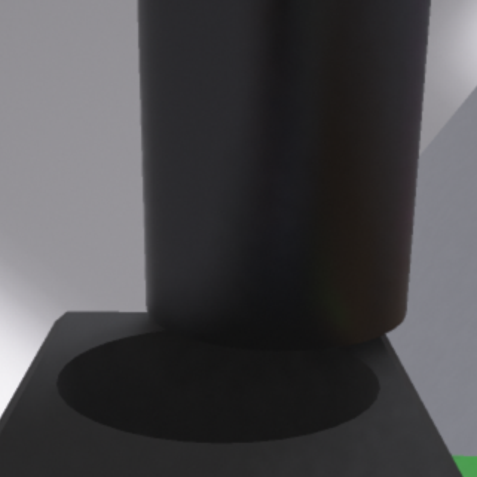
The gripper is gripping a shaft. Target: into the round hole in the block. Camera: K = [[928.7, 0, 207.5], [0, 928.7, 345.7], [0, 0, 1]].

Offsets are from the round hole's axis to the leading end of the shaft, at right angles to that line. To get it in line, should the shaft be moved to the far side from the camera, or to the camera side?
To the camera side, 18.4 mm.

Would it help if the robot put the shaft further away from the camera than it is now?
No

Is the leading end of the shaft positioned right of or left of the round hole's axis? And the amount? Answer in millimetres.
right, 5.9 mm

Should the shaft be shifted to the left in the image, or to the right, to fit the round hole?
It should be shifted to the left.

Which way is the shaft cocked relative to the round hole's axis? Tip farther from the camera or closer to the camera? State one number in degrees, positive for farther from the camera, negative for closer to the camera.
+2

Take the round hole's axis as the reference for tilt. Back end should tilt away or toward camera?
away

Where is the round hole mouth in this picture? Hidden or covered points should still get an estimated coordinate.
(218, 376)

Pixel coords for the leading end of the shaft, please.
(275, 304)

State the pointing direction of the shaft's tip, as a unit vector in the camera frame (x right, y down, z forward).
[0.00, 0.93, 0.36]

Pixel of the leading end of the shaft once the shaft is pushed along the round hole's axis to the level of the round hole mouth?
(274, 322)

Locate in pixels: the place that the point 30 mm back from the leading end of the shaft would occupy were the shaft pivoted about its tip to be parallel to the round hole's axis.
(284, 32)
